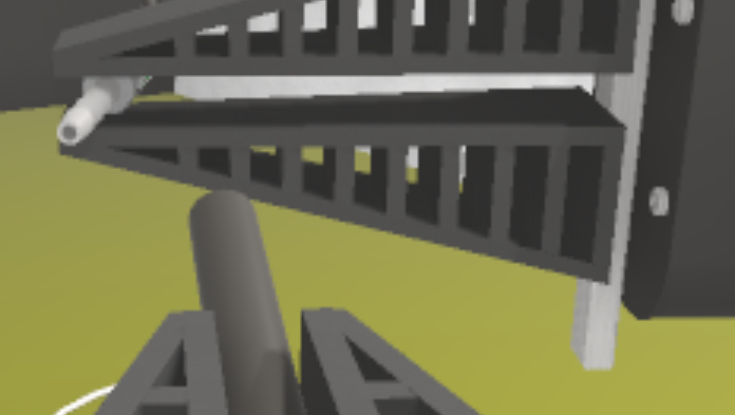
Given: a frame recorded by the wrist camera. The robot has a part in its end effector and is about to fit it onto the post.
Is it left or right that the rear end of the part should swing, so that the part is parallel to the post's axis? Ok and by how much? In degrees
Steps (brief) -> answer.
Leading end at (222, 218)
30 mm back along its center line: (247, 344)
If it were straight, that would be at (183, 312)
The difference has a component of 62.4 px right
At about 8.48 px/mm, that's 62.4 / 8.48 = 7.4 mm
Its rear end leans asin(7.4 / 30) = 14° that way, so its leading end points left
=> Left, 14°
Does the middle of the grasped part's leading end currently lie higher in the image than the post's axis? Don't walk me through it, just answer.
No
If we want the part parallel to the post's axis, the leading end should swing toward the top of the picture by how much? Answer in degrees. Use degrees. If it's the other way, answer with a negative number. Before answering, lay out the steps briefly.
Leading end at (222, 218)
30 mm back along its center line: (247, 344)
If it were straight, that would be at (183, 312)
The difference has a component of 32.5 px toward the bottom of the picture
At about 7.66 px/mm, that's 32.5 / 7.66 = 4.2 mm
Its rear end leans asin(4.2 / 30) = 8° that way, so its leading end points toward the top of the picture
=> -8
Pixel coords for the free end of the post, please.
(69, 133)
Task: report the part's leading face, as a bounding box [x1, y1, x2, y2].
[188, 188, 256, 247]
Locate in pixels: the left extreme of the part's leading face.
(188, 220)
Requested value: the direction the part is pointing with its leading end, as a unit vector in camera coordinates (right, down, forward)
[-0.08, -0.50, 0.86]
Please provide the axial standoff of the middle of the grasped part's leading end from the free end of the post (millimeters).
30.4 mm
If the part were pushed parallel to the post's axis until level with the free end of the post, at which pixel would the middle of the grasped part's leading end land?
(250, 150)
